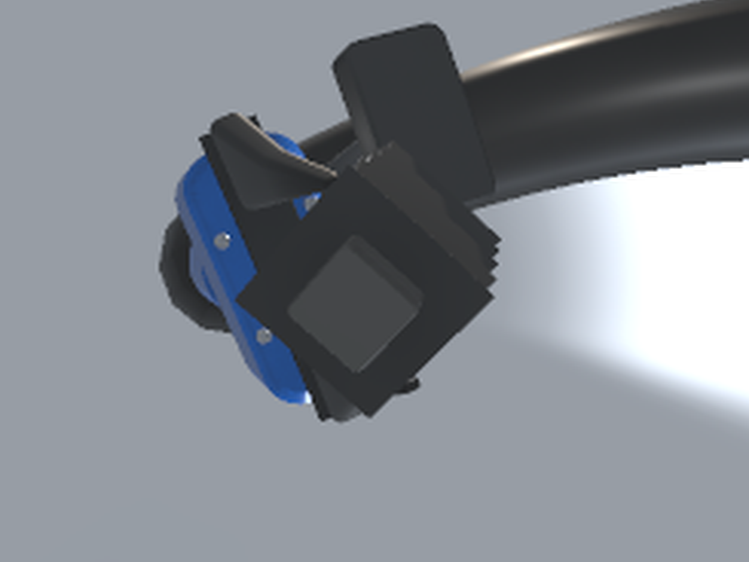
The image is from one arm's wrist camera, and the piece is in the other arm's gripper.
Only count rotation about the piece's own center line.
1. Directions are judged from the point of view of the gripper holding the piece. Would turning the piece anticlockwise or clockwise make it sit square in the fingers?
anticlockwise
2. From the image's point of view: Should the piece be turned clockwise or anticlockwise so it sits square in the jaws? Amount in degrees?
28° clockwise
